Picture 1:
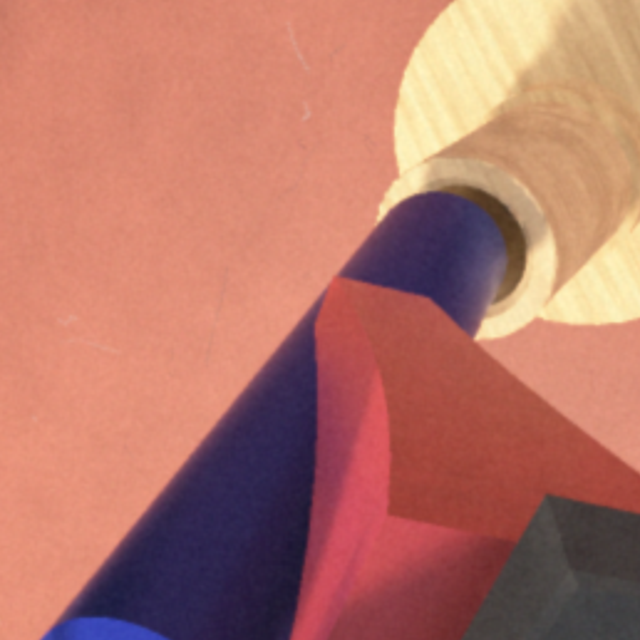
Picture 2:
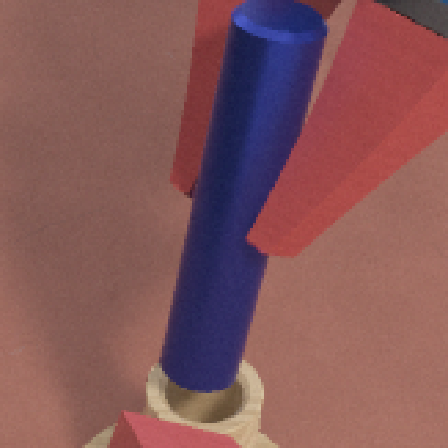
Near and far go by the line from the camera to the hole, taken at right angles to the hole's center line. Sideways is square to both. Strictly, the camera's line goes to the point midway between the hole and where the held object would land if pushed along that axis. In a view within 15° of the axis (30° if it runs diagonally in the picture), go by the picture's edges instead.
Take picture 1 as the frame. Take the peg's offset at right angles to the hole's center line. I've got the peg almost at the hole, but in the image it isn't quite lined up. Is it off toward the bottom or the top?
top

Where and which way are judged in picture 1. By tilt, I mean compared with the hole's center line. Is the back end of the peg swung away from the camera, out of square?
No

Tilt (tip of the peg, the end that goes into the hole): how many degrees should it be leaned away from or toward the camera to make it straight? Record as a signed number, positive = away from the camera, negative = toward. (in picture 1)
-6°

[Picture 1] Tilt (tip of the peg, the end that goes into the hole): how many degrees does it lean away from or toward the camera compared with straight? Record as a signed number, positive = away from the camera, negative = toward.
6°

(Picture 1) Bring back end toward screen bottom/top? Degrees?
Toward screen top, 9°
